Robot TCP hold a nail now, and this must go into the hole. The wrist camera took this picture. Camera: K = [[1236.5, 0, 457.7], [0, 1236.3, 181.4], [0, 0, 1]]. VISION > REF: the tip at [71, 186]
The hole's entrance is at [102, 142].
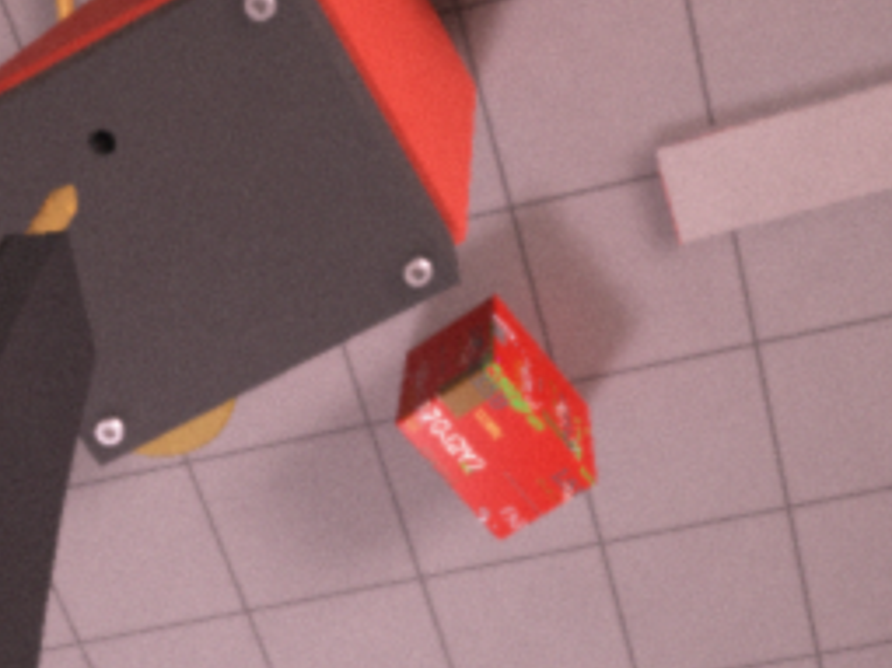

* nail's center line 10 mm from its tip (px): [55, 214]
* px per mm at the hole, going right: 6.4
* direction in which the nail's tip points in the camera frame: [-0.07, -0.37, 0.93]
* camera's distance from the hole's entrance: 20.4 cm
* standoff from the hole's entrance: 20.3 mm
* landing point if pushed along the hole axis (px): [101, 145]
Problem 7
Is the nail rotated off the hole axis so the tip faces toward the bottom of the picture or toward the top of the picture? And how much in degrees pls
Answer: up, 3.2°
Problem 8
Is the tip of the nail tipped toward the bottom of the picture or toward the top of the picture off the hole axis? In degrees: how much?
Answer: up, 3.2°
